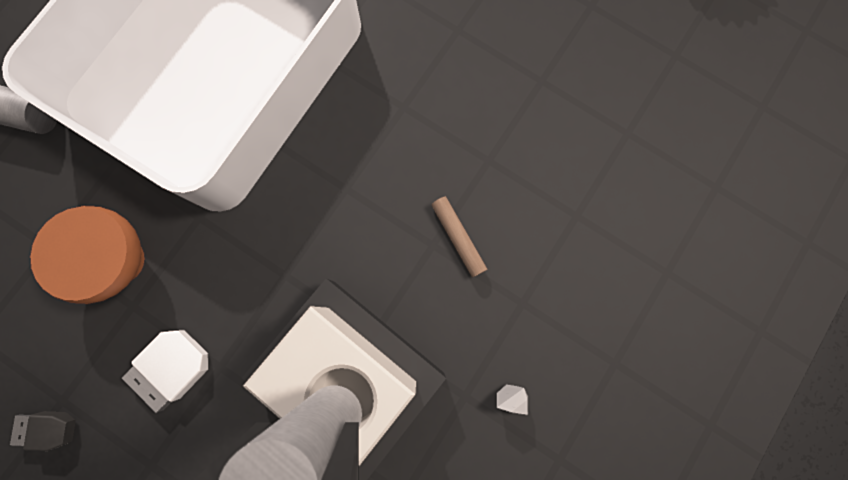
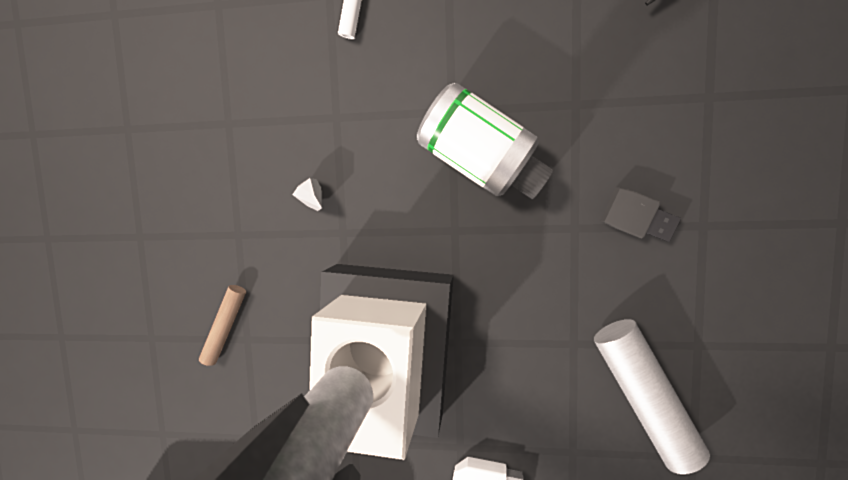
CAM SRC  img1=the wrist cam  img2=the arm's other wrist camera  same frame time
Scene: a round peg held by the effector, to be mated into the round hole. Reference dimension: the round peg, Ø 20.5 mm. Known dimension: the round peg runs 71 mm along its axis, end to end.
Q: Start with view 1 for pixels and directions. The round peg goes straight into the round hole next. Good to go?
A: Yes. It's lined up and straight, so guide it straight in.
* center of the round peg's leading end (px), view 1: (332, 415)
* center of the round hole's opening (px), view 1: (340, 402)
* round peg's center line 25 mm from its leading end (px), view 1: (317, 433)
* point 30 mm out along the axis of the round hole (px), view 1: (324, 419)
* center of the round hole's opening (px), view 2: (360, 374)
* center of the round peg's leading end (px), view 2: (345, 394)
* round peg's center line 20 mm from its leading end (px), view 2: (325, 422)
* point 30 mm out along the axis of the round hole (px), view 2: (334, 411)
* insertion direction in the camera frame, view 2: [0.13, -0.13, 0.98]
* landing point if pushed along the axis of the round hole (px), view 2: (360, 371)
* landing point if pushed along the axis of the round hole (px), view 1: (342, 404)

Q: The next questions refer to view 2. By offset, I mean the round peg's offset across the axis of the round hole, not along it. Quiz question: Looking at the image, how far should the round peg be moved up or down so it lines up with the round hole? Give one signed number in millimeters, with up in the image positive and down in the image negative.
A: -1.1 mm

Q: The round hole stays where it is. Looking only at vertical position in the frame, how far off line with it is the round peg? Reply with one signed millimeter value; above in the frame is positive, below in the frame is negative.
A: +1.1 mm

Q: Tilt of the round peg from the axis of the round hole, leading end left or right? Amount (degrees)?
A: 0°

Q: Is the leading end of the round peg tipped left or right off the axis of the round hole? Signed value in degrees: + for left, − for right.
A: 0
